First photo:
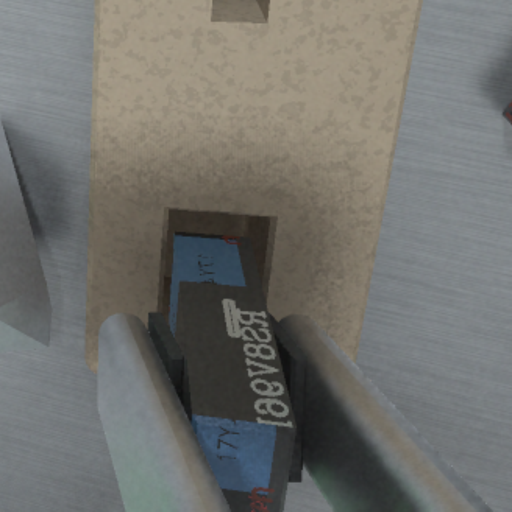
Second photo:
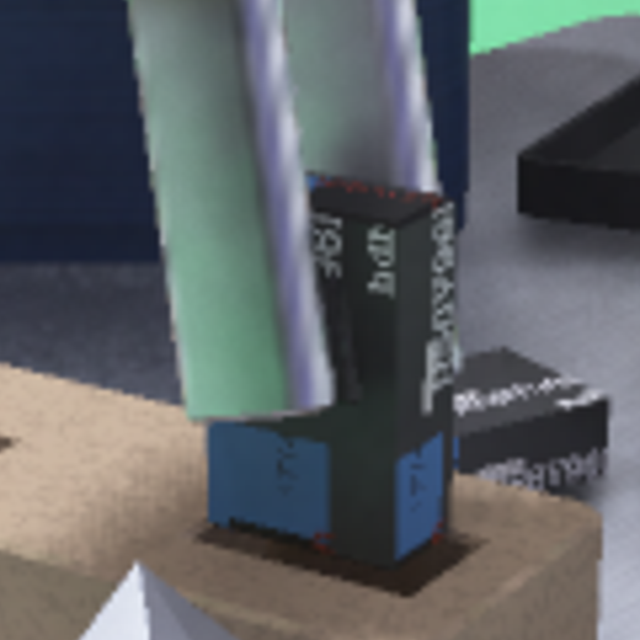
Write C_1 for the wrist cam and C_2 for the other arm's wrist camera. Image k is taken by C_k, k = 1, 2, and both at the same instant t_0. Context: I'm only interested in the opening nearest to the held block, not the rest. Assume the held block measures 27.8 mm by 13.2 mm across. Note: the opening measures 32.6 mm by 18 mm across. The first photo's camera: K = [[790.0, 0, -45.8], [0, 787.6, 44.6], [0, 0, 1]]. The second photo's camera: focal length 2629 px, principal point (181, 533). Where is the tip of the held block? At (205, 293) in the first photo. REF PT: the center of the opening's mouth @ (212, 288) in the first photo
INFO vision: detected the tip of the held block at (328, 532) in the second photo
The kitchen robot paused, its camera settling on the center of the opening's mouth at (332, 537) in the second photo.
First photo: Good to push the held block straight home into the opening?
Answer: Yes. It's lined up and straight, so guide it straight in.
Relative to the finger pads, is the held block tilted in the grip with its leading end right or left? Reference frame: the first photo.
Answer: right
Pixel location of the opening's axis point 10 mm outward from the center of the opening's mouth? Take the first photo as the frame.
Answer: (218, 324)
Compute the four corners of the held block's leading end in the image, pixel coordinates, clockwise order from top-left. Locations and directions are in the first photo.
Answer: (178, 232), (244, 238), (231, 352), (169, 345)
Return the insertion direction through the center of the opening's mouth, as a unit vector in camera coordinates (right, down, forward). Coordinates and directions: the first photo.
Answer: [0.20, -0.36, 0.91]
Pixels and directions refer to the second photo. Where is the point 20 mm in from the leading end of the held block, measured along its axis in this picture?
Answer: (328, 383)
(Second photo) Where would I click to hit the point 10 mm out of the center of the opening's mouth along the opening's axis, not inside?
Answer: (332, 465)
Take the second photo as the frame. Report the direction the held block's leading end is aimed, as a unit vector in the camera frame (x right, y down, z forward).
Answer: [0.03, 0.91, 0.41]
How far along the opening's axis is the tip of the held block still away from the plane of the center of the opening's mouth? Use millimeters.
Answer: 1.4 mm
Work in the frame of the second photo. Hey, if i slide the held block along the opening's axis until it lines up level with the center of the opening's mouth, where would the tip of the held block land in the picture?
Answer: (328, 542)
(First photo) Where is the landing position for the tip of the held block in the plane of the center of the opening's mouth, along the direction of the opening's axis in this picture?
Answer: (205, 289)
